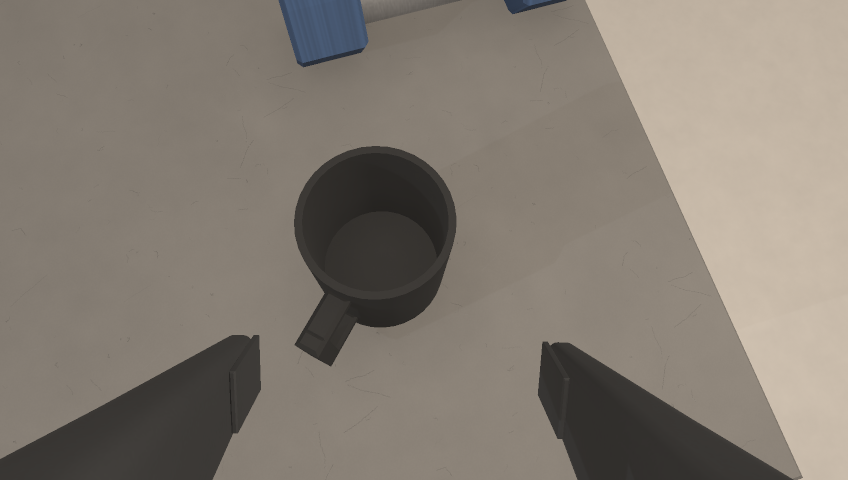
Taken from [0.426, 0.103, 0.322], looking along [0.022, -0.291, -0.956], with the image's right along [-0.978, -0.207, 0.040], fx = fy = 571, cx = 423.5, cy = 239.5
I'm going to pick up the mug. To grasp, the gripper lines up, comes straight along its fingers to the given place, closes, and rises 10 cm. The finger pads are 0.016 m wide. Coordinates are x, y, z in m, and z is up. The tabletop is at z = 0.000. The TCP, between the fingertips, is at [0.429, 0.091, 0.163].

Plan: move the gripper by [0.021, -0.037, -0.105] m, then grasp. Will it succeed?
Yes

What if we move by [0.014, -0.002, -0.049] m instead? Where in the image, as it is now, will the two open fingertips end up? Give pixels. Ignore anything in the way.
[256, 359] and [470, 363]

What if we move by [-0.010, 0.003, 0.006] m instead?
[289, 378] and [581, 384]

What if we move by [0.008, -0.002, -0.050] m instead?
[273, 364] and [486, 368]
